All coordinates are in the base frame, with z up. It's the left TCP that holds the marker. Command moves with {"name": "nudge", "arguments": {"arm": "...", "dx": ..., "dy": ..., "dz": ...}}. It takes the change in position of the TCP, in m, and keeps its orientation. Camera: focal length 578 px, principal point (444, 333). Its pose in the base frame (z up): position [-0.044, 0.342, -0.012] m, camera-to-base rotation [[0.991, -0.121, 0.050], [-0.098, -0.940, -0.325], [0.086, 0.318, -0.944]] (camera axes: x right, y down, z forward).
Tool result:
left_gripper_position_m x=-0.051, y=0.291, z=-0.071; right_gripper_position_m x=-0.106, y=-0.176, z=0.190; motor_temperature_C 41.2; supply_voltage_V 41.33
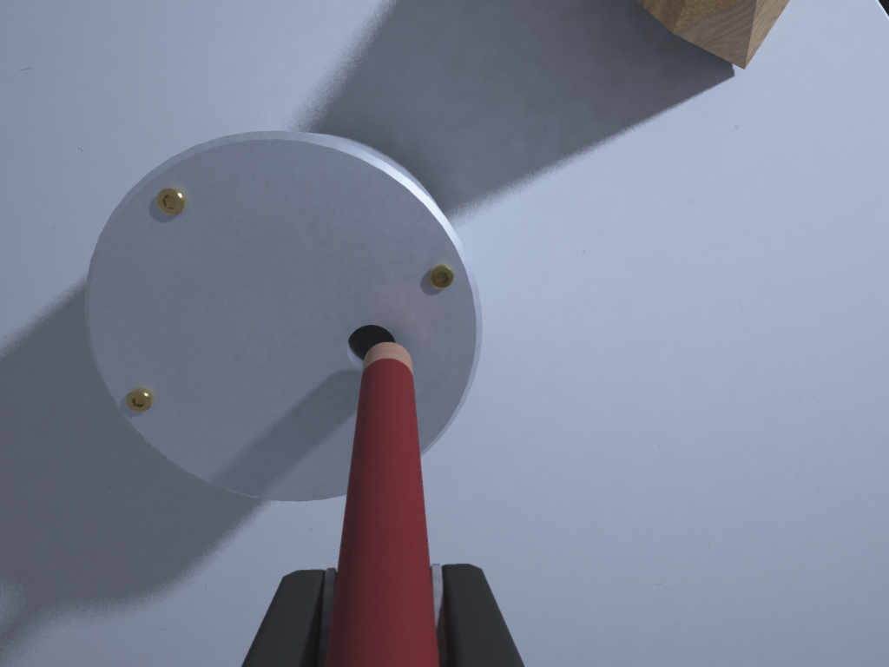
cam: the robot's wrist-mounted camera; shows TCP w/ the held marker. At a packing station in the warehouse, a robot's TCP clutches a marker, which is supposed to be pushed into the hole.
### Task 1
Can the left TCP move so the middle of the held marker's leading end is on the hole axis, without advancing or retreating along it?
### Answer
{"name": "nudge", "arguments": {"arm": "left", "dx": -0.004, "dy": 0.002, "dz": 0.000}}
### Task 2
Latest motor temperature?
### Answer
41.2 C
